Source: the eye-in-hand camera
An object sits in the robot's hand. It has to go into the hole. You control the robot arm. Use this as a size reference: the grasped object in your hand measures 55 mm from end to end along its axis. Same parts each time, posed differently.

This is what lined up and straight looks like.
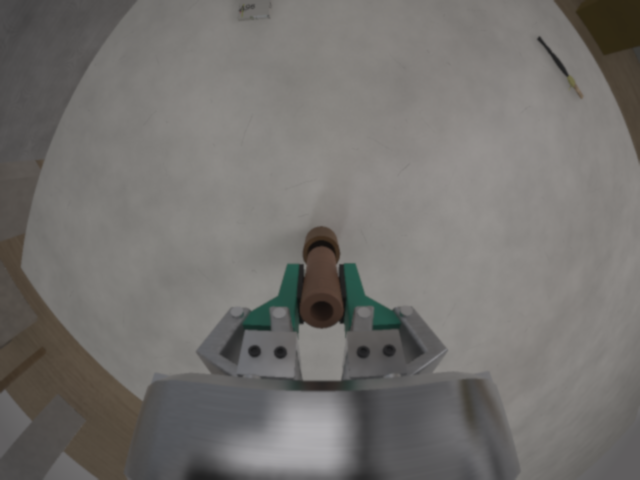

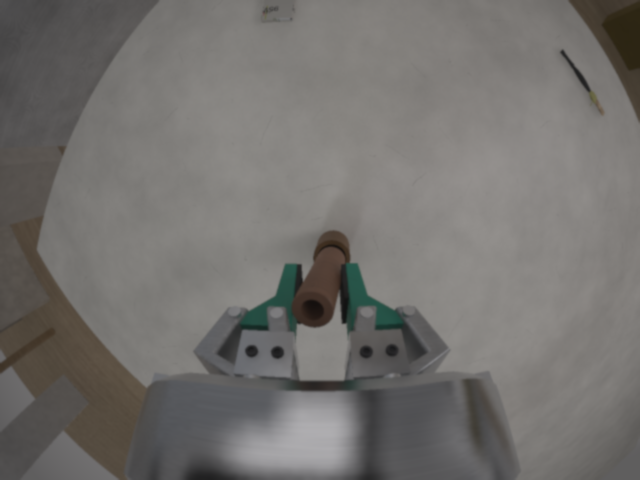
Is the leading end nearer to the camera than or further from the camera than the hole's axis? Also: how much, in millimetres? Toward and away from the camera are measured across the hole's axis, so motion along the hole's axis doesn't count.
2.6 mm nearer

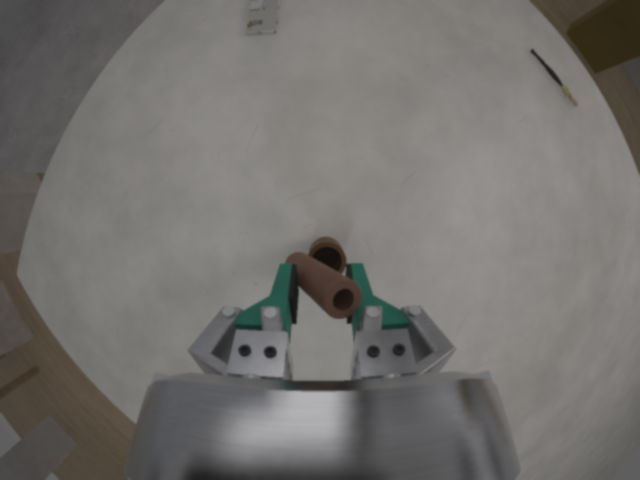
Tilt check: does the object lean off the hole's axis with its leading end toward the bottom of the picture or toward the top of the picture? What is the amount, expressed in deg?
0.7 degrees up
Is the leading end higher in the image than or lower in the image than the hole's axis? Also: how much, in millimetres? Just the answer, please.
1.1 mm lower

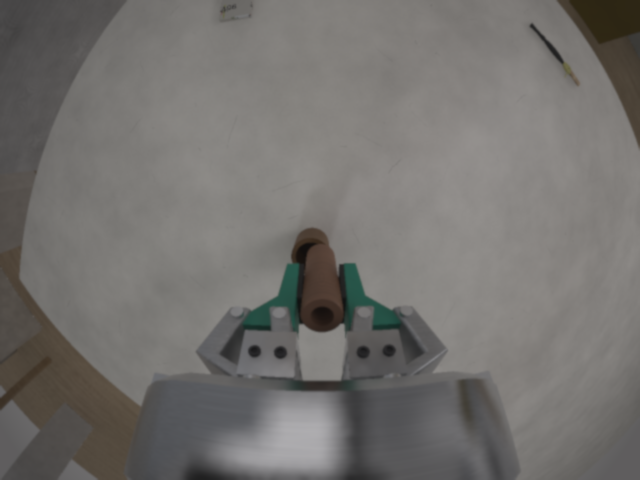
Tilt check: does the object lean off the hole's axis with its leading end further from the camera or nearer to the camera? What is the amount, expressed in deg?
3.7 degrees nearer
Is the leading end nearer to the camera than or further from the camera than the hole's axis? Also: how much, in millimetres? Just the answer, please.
1.8 mm nearer

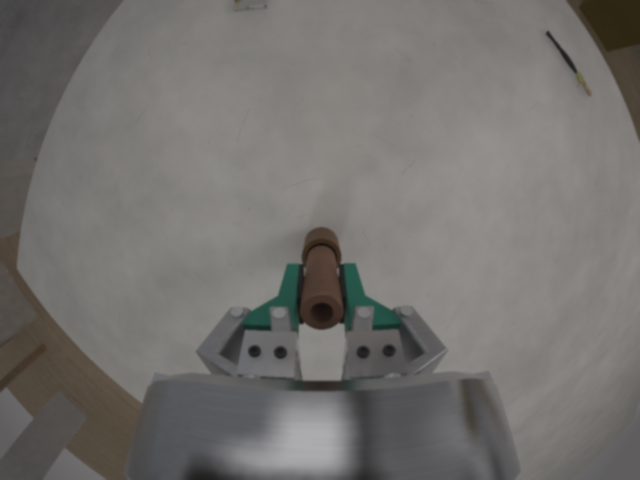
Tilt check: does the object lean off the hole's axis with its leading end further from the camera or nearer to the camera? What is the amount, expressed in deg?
0.2 degrees further
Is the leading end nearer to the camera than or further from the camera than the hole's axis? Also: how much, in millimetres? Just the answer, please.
0.1 mm nearer

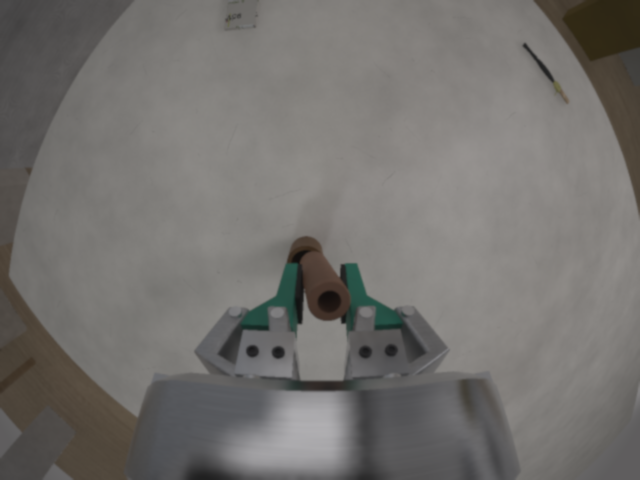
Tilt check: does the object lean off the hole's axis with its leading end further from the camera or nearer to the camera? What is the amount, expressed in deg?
4.3 degrees further
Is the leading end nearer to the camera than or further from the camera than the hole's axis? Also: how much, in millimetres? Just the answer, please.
2.1 mm nearer

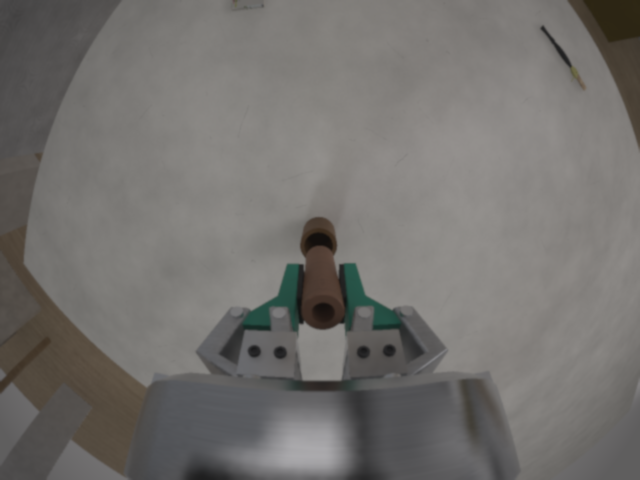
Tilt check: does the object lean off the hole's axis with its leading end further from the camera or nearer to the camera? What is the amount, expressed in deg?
3.2 degrees further
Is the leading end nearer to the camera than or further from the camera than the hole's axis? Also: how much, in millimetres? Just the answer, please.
2.1 mm further

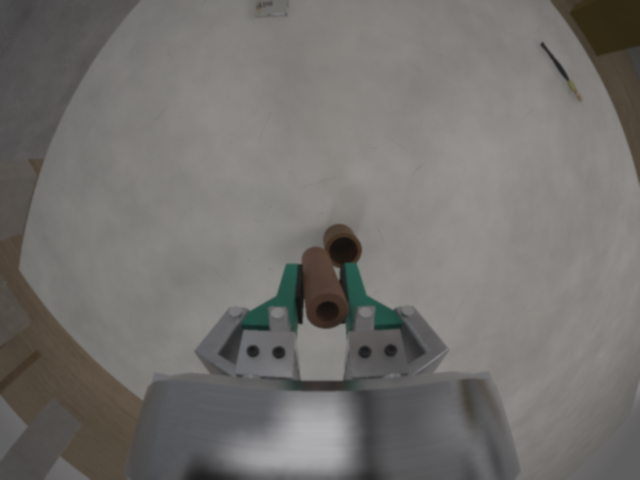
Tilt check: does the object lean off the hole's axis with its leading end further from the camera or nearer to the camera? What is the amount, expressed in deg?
1.0 degrees nearer
